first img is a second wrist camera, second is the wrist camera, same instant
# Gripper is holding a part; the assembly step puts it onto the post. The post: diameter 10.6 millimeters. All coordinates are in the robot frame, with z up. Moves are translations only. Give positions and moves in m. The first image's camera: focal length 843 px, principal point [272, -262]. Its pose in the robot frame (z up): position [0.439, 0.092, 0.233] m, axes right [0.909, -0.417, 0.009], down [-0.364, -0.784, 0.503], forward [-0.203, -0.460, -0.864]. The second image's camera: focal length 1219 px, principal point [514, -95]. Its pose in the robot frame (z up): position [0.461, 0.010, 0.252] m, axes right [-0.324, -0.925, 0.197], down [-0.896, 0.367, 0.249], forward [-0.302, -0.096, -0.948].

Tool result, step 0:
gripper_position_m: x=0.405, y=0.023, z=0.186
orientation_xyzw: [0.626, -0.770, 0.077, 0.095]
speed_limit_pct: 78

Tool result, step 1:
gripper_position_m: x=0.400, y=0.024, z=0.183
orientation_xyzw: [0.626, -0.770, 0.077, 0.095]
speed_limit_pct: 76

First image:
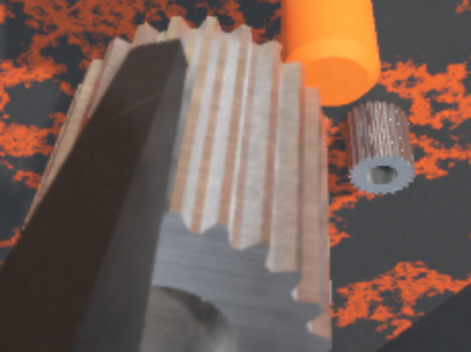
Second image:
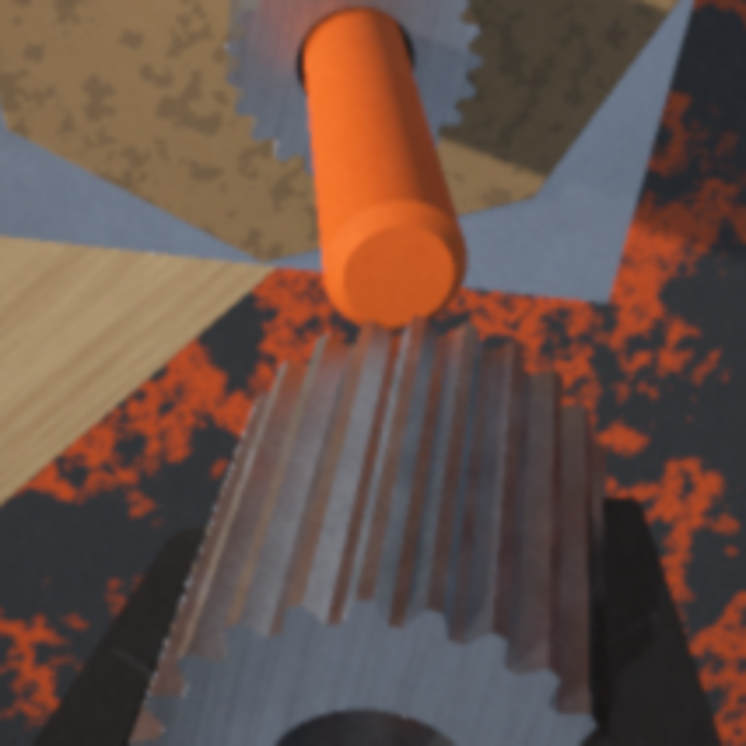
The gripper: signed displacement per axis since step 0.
x=-0.005, y=0.001, z=-0.003
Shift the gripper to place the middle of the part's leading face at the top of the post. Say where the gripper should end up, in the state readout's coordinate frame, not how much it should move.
x=0.414, y=0.020, z=0.180
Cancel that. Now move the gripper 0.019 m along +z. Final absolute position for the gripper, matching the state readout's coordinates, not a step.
x=0.400, y=0.024, z=0.202
